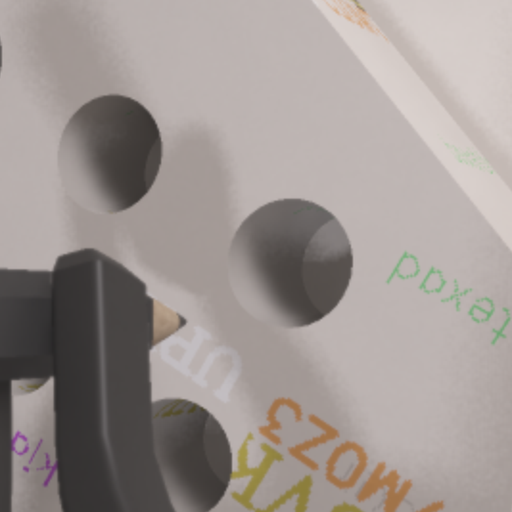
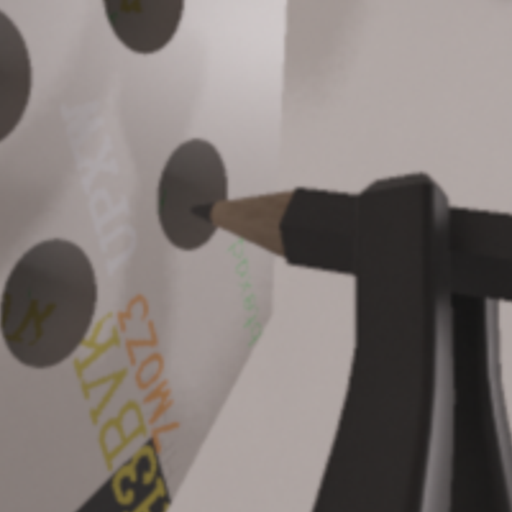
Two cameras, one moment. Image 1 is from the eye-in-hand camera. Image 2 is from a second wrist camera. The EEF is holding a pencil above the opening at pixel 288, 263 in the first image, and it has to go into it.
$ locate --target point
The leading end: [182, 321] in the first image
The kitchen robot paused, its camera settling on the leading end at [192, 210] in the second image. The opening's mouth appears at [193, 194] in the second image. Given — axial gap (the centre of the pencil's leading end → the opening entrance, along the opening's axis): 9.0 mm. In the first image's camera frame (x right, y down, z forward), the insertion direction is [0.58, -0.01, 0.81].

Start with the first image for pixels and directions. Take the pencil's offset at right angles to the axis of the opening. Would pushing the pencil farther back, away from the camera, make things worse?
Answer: Yes

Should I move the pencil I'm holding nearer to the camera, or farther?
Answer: I should move it nearer.

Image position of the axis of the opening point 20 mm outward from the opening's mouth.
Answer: [216, 257]

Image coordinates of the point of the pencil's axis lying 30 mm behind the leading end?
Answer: [45, 324]

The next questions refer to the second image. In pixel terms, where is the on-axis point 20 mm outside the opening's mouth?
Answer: [318, 212]

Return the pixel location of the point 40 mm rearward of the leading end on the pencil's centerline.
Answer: [491, 254]

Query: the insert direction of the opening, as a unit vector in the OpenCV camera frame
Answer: [-0.87, -0.13, 0.47]

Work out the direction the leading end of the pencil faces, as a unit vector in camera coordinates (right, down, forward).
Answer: [-0.87, -0.13, 0.47]

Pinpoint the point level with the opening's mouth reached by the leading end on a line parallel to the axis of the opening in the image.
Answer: [136, 201]

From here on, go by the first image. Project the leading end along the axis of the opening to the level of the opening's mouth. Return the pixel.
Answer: [214, 321]
